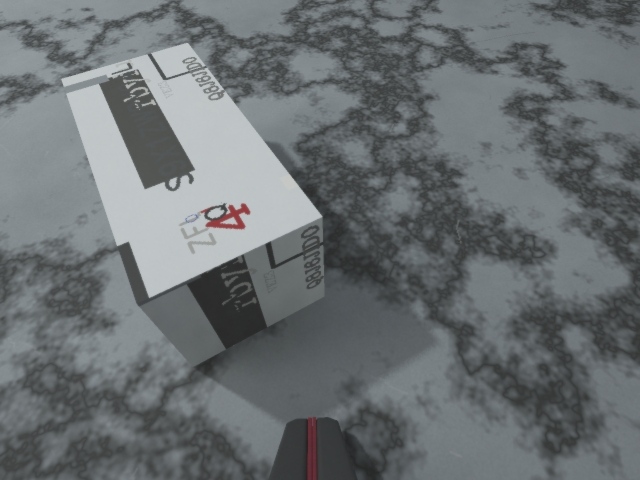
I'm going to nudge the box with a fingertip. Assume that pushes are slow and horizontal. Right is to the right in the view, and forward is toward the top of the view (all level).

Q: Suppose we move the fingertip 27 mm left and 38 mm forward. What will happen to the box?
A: It slides along with almost no turn.
